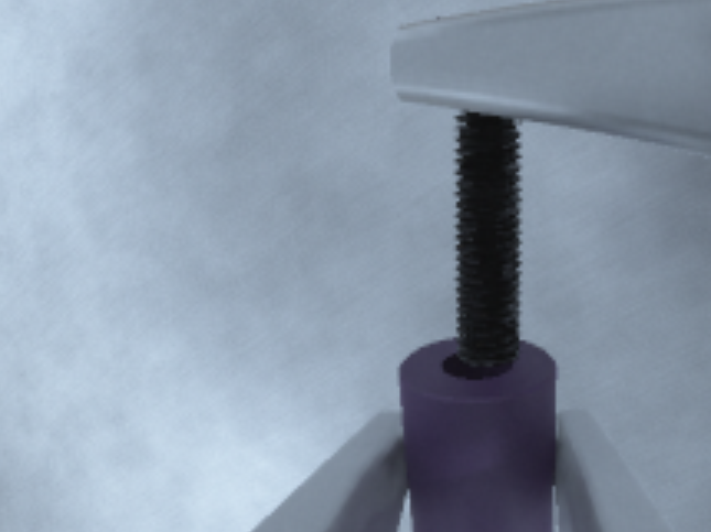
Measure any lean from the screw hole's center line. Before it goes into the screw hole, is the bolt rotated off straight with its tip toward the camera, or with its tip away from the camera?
It's rotated with its tip toward the camera.
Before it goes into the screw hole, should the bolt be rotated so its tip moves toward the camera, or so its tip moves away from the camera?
It should be rotated so its tip moves away from the camera.
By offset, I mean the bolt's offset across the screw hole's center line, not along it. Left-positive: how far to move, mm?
1.4 mm
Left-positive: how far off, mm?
-1.4 mm
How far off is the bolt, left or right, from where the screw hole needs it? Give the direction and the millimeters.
1.4 mm right
